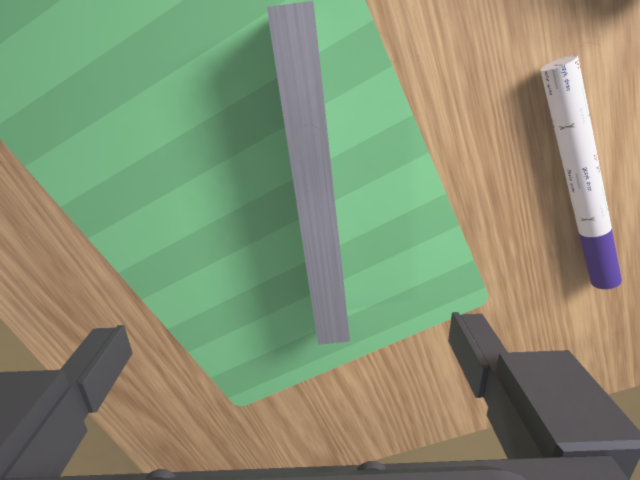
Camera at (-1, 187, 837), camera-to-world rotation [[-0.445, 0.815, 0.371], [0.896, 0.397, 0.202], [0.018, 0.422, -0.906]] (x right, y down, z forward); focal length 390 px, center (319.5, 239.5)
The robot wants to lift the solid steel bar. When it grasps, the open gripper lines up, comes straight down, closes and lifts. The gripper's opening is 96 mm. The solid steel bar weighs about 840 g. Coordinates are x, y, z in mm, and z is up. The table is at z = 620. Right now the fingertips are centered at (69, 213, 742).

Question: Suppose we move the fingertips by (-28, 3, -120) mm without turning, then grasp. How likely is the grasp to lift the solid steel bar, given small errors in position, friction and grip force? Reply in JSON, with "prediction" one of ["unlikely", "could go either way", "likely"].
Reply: {"prediction": "likely"}

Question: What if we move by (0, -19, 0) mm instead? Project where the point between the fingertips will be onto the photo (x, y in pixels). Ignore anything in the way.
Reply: (229, 309)

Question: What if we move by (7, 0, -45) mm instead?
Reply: (287, 276)
